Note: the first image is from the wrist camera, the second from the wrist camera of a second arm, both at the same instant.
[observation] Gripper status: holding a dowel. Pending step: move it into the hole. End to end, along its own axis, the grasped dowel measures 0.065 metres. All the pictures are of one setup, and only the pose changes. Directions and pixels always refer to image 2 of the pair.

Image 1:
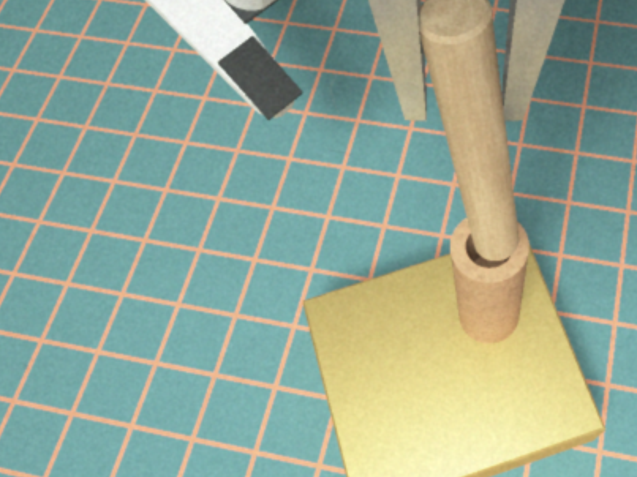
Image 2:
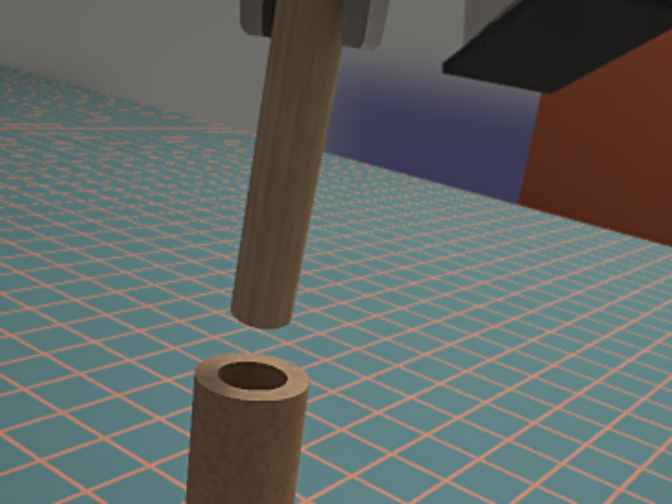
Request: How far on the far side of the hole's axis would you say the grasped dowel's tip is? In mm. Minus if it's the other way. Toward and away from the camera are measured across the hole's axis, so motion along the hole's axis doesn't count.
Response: 3
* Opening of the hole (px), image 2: [252, 375]
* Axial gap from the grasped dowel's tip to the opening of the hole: 9 mm

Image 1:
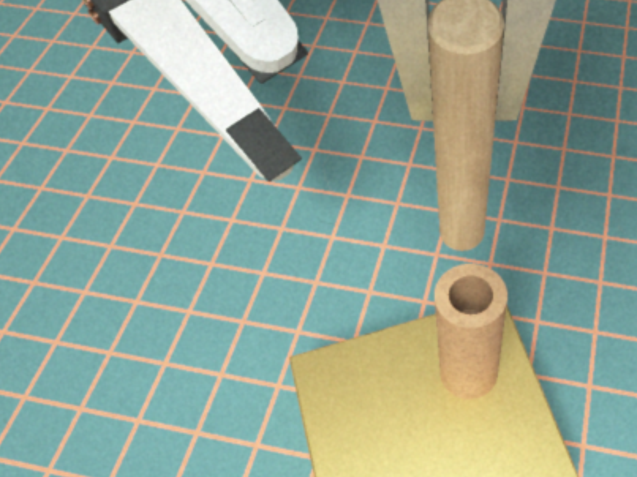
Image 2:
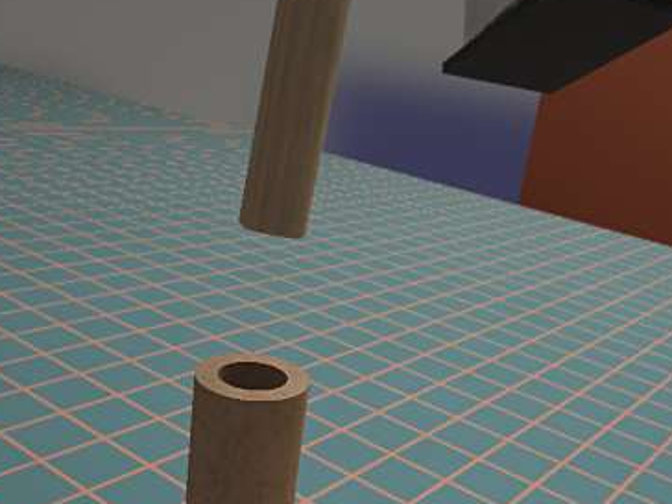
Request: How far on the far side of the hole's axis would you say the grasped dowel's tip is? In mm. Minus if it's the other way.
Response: -3
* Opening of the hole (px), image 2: [252, 375]
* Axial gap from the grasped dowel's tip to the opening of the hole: 25 mm

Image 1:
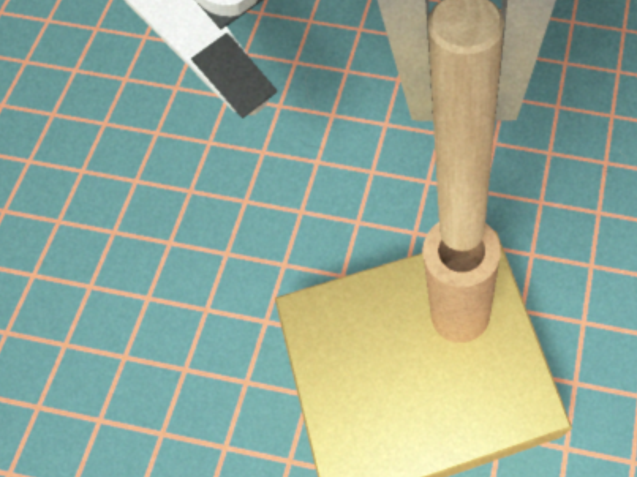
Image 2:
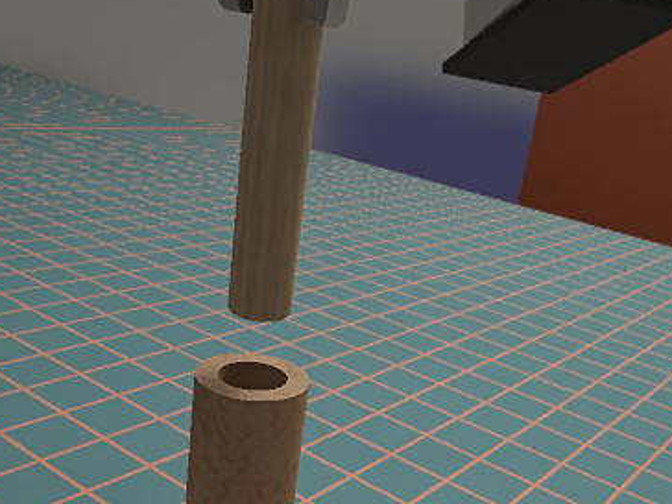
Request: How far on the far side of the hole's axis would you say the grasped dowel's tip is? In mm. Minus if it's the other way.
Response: 0
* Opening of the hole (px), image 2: [252, 375]
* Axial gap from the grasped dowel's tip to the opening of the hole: 11 mm

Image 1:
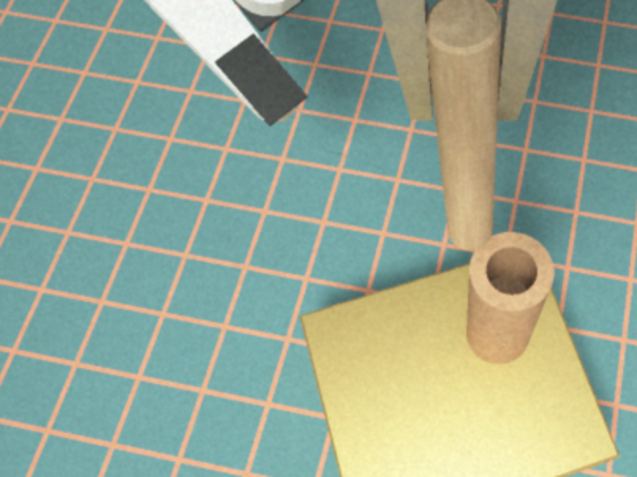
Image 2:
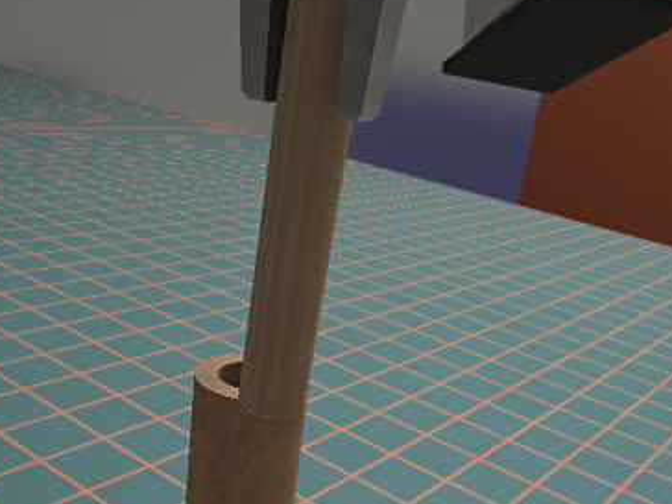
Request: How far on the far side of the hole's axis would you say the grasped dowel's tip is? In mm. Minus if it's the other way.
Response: -12
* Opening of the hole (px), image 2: [252, 375]
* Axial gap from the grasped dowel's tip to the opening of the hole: 1 mm

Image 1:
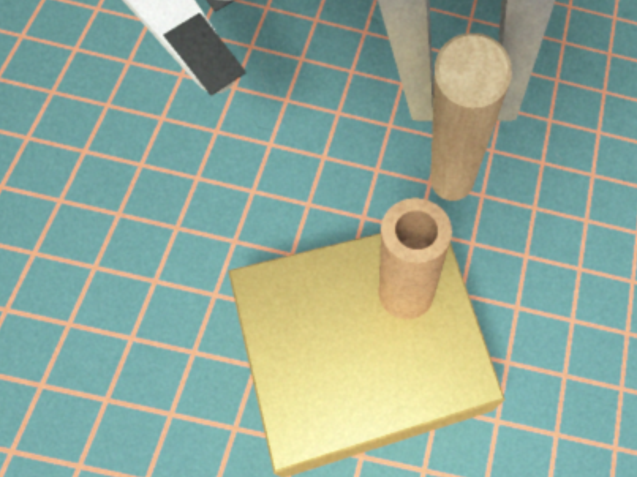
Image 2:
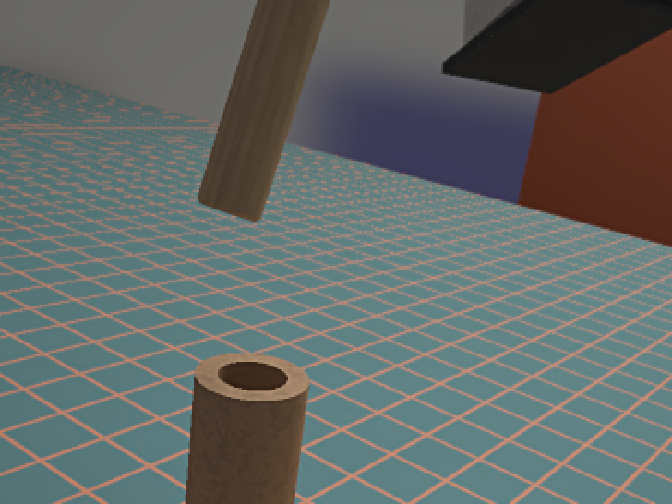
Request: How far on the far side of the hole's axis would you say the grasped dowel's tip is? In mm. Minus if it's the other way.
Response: 2
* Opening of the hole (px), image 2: [252, 375]
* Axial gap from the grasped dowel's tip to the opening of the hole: 25 mm
